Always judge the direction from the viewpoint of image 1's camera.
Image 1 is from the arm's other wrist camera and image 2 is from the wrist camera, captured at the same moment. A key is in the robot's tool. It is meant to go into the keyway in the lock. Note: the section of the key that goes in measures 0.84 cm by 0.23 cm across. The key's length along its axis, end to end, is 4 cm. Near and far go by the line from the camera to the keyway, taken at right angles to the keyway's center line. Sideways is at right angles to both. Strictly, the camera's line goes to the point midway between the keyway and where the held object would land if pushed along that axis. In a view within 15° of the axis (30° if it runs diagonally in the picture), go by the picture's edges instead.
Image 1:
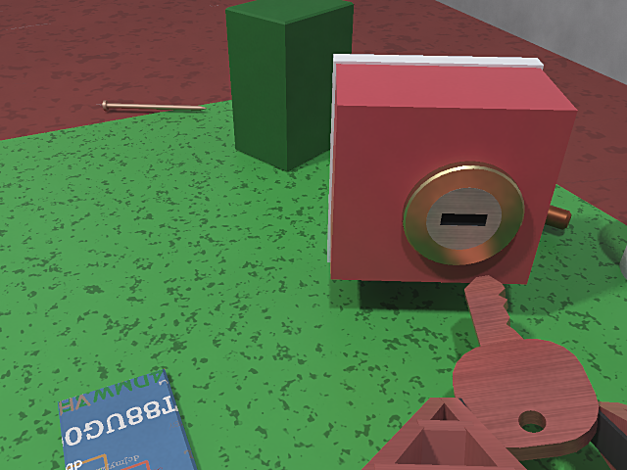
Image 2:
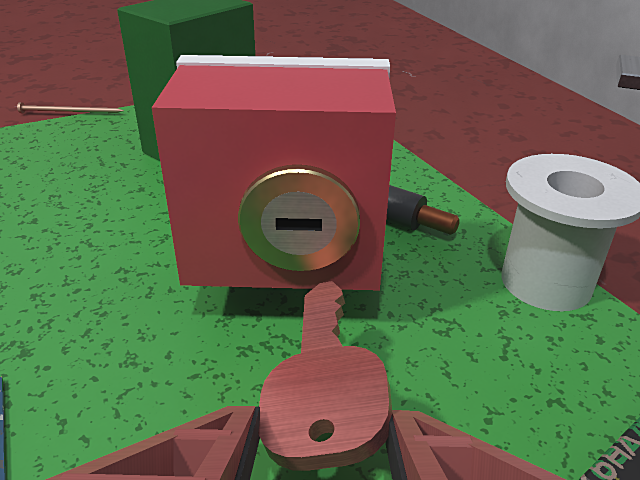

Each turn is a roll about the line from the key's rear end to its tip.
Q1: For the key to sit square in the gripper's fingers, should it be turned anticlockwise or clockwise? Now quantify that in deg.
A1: 14 degrees clockwise
